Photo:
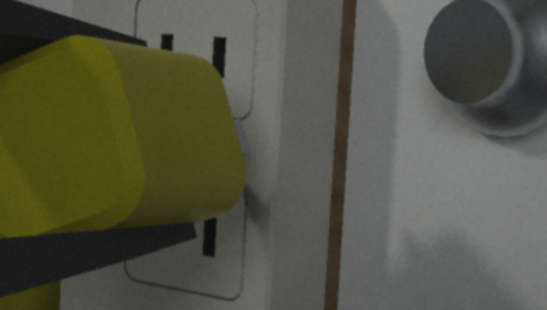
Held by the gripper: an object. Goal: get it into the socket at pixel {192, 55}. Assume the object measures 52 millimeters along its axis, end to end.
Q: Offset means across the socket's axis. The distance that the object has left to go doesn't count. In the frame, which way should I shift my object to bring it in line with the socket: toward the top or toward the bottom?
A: top
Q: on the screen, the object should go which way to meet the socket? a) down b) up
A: b
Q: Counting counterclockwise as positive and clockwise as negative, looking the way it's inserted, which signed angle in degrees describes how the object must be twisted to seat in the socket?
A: -23°
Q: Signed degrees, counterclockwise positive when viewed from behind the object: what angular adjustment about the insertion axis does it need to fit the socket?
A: -23
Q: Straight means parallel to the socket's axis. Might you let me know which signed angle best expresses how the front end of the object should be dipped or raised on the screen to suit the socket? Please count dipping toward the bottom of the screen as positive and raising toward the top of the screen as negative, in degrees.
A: -3°
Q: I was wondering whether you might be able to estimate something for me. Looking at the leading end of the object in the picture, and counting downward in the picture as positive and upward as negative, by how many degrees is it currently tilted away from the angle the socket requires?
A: +3°
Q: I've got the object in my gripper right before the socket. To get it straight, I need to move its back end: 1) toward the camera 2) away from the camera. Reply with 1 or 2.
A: 2
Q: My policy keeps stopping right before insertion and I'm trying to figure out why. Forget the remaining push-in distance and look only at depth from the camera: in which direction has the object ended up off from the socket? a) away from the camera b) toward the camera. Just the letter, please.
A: b
